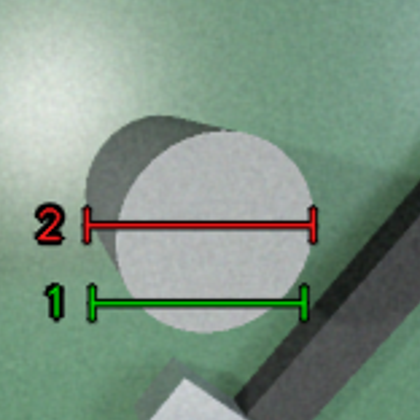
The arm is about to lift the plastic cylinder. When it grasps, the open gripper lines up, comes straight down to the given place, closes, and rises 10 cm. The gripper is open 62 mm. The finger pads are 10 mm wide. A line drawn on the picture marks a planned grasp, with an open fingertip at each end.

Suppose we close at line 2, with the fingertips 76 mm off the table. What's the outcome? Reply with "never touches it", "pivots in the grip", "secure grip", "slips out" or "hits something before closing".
secure grip
